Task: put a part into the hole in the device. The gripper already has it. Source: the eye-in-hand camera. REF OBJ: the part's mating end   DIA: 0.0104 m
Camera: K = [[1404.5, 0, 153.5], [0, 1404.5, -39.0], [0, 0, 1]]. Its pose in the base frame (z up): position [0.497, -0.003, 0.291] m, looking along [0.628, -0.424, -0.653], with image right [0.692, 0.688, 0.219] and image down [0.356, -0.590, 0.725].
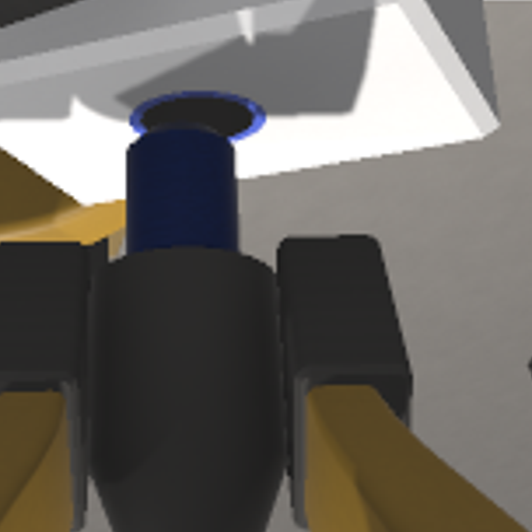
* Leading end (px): (180, 138)
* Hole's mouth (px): (197, 119)
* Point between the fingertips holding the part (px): (184, 312)
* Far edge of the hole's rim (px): (197, 141)
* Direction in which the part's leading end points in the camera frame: [-0.01, -0.84, 0.55]
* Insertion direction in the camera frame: [-0.01, -0.87, 0.50]
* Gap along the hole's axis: 2.1 mm
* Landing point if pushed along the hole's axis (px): (179, 118)
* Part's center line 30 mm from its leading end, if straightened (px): (186, 472)

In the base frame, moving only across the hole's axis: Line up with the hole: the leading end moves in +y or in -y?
+y

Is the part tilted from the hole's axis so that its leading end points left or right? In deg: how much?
0 deg

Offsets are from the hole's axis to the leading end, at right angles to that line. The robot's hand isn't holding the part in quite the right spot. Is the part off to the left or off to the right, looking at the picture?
It's off to the left.

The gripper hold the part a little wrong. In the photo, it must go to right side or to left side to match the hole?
Right side

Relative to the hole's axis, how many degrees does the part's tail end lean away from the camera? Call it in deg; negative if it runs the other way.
-3

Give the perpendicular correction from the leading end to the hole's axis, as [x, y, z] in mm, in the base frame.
[1.4, 1.0, 0.3]

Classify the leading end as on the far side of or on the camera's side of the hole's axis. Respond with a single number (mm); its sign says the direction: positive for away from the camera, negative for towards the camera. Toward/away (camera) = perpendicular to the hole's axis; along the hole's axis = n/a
-0.4

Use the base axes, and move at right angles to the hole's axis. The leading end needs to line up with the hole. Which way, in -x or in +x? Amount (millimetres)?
+x, 1.4 mm

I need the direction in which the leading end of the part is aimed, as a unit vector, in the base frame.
[0.04, 0.26, -0.97]
